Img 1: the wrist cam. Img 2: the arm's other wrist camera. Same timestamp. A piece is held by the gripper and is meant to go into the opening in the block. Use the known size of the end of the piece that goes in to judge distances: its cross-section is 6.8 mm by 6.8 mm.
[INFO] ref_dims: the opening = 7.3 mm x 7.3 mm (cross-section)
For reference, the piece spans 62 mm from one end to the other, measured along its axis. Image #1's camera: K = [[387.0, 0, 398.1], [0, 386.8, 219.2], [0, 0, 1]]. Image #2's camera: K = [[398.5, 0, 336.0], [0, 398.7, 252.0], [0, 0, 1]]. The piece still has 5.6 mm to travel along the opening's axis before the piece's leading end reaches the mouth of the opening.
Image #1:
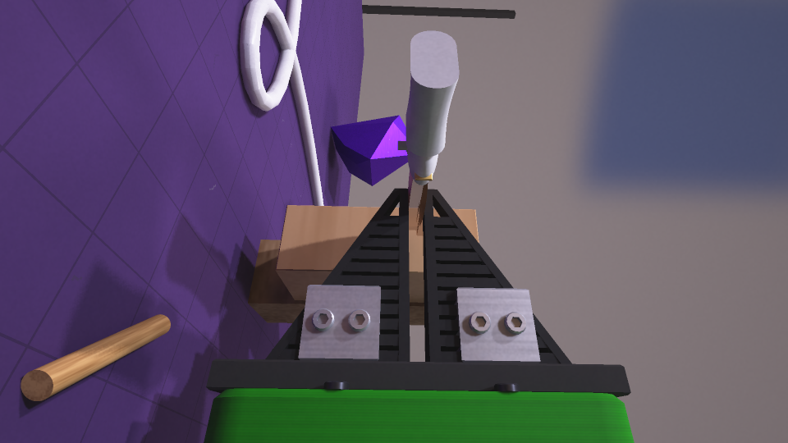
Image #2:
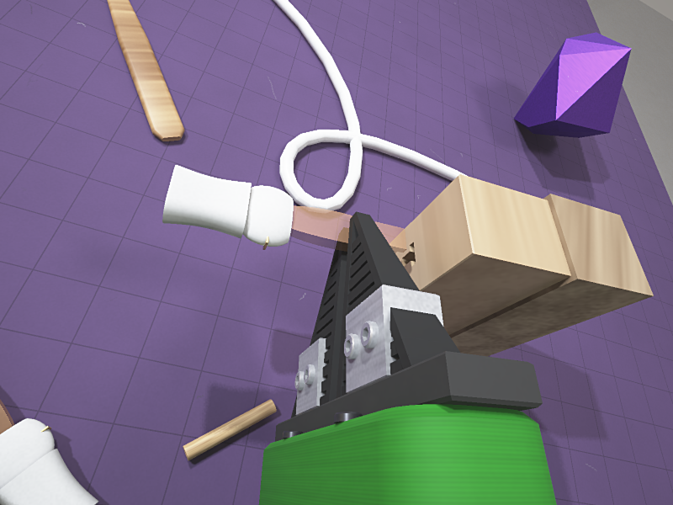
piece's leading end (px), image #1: (412, 226)
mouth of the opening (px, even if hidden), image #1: (395, 235)
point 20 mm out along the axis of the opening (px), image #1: (397, 203)
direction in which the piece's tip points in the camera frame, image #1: [-0.03, 0.49, 0.87]
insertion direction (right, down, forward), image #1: [-0.03, 0.49, 0.87]
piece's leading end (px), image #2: (400, 244)
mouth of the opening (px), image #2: (408, 257)
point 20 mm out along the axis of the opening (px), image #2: (347, 244)
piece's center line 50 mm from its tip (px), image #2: (221, 205)
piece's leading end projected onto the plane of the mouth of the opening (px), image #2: (417, 248)
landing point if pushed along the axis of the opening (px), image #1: (411, 234)
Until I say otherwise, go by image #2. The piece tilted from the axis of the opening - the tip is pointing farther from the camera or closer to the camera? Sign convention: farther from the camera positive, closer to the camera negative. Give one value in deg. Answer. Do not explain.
0.0
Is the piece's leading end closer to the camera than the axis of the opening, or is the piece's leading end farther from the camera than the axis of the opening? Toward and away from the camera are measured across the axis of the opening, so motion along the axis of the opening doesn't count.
closer
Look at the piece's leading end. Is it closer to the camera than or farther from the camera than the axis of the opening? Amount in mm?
closer, 3.9 mm
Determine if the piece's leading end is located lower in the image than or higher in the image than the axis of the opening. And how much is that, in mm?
higher, 3.2 mm
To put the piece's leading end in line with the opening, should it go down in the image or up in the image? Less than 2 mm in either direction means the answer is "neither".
down
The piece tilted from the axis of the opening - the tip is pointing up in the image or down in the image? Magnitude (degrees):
0.0°
